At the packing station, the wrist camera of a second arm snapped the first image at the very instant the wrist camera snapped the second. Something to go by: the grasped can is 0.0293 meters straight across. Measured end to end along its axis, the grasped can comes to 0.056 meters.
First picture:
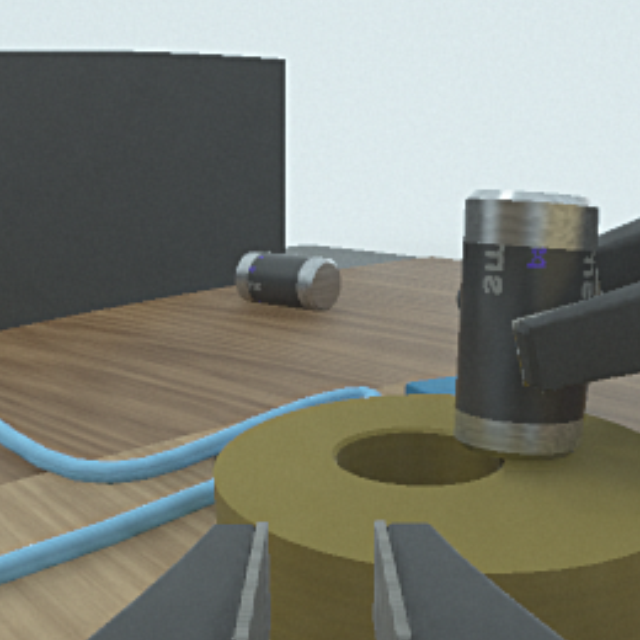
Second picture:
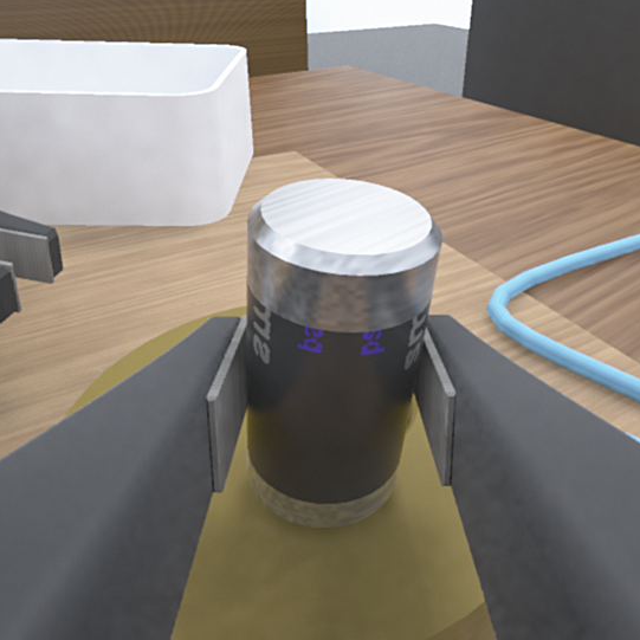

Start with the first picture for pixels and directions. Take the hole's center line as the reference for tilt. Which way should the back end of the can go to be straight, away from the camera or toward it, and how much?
Toward the camera, 5.0 degrees.
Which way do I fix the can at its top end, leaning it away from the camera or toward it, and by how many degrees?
Toward the camera, 5.0°
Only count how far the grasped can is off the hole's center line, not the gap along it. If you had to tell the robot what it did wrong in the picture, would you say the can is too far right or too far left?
I'd say it's too far right.
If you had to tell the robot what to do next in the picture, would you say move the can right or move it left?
I'd say move it left.
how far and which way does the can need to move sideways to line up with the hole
22.0 mm left
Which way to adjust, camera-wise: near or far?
Near.
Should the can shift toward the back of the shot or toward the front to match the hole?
Toward the front
